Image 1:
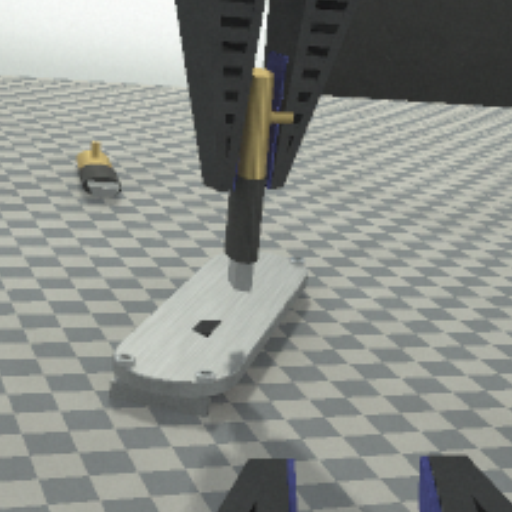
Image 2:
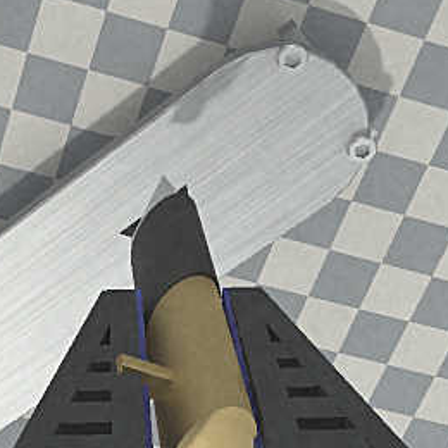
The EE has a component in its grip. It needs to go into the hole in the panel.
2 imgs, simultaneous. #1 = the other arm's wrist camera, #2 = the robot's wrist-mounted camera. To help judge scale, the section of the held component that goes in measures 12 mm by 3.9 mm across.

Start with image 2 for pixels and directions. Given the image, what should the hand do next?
Twist the component 27.8° clockwise, as seen from its rear end. Move the component 0.009 m to the far side. Then guide it straight in.
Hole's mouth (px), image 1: (205, 326)
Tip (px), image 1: (238, 284)
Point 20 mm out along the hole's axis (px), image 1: (213, 253)
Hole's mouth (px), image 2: (162, 219)
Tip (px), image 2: (158, 211)
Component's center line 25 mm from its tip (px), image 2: (177, 303)
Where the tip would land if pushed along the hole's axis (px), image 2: (151, 169)
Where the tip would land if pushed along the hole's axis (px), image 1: (232, 338)
